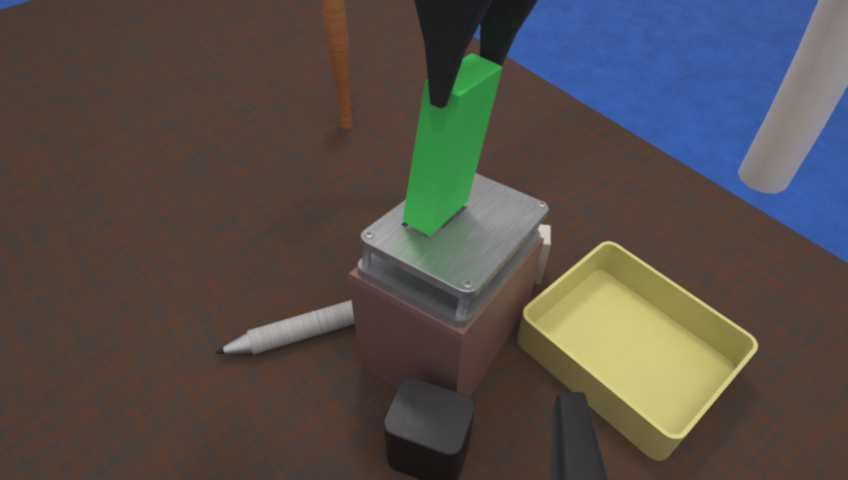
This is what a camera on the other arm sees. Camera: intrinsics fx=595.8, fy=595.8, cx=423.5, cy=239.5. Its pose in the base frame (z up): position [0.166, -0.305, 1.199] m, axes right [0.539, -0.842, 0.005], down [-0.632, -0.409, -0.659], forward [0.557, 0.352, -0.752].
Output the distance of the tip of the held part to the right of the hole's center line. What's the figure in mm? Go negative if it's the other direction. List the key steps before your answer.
Tip at [435, 212], hole at [435, 215]
Gap along the axis ≈ 2.4 mm
Pushed straight in, it lands at [435, 215]
Its miss has a component of 0.1 px right
Scale that way ≈ 1.71 px/mm
Offset = 0.1 / 1.71 = 0.1 mm
=> 0.1
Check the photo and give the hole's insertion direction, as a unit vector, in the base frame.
[-0.25, 0.00, -0.97]
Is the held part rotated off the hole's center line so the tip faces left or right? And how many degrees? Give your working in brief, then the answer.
Tip at [435, 212]
50 mm back along its center line: [451, 140]
If it were straight, that would be at [450, 134]
The difference has a component of 2.1 px right
At about 1.89 px/mm, that's 2.1 / 1.89 = 1.1 mm
Its tail end leans asin(1.1 / 50) = 1° that way, so its tip points left
=> Left, 1 degree
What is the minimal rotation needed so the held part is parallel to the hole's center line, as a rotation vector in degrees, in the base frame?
[-4, 5, 1]
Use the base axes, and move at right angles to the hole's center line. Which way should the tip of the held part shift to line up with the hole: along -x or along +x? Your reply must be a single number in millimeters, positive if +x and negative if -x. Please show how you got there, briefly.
Move right ≈ 0.0 mm, along [0.41, -0.91, -0.11]
Move to the far side ≈ 0.0 mm, along [0.88, 0.42, -0.22]
x: 0.0 × 0.41 + 0.0 × 0.88 = 0.0 mm
=> 0.0
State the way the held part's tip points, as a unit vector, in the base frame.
[-0.16, 0.07, -0.98]
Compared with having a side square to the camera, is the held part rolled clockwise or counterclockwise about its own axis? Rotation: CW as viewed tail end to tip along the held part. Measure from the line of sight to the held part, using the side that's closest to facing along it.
Clockwise
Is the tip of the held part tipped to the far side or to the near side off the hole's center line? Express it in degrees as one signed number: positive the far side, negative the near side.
6
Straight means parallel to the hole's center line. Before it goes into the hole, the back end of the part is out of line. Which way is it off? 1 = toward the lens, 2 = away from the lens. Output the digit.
1
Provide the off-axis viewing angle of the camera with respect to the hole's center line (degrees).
56 degrees
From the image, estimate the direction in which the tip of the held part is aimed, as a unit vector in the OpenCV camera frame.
[-0.15, 0.72, 0.67]
